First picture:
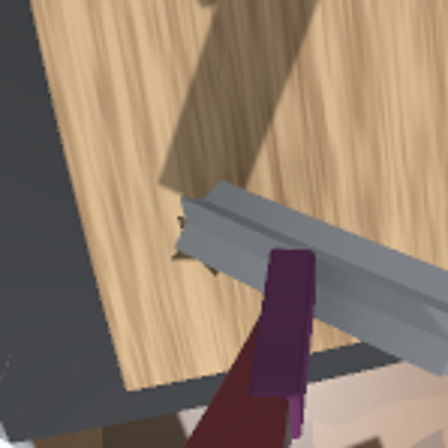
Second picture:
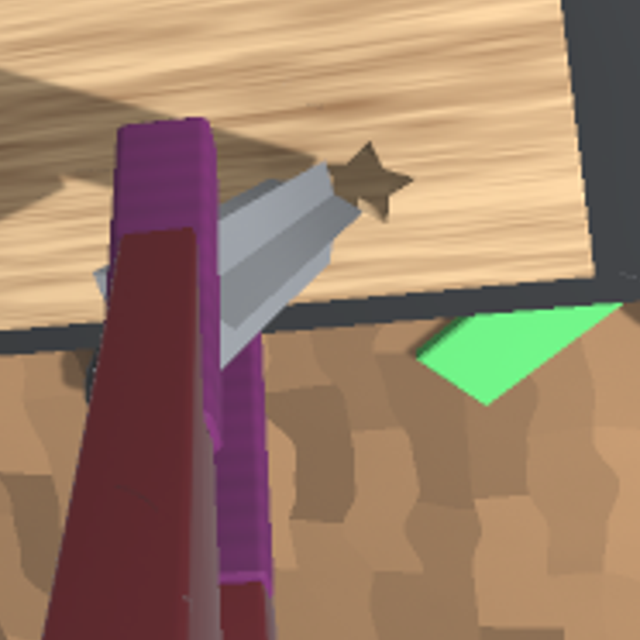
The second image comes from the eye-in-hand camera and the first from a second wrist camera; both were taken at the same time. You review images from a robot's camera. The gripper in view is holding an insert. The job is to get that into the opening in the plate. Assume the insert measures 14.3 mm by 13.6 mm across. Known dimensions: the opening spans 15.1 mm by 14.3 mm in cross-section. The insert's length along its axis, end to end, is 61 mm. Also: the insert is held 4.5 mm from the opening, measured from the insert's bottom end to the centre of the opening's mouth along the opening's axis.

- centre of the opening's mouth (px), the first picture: [209, 241]
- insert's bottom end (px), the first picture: [205, 220]
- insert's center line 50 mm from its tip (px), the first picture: [416, 314]
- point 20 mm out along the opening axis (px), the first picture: [226, 307]
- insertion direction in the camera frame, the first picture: [-0.28, -0.38, 0.88]
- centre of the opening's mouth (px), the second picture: [361, 185]
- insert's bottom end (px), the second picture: [311, 210]
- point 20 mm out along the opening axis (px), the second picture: [362, 282]
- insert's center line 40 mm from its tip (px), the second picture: [226, 272]
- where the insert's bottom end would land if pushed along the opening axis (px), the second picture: [312, 191]
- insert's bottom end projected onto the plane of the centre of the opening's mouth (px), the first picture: [202, 207]

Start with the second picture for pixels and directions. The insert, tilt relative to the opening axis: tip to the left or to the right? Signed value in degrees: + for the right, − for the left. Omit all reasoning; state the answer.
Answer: 12

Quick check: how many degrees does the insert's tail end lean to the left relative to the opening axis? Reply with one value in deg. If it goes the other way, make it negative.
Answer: 12

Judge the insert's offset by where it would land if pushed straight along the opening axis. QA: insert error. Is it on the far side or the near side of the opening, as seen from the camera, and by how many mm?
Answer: Far side, 2 mm

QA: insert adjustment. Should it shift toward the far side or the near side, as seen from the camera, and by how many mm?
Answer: Near side, 2 mm

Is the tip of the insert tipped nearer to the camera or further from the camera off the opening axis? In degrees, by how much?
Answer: further, 29 deg

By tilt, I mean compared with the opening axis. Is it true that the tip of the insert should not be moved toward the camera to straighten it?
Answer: No

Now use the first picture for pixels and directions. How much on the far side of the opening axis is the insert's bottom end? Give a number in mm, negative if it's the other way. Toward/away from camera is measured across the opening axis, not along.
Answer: -7

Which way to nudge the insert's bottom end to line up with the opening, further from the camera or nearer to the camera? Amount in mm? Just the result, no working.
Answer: further, 7 mm
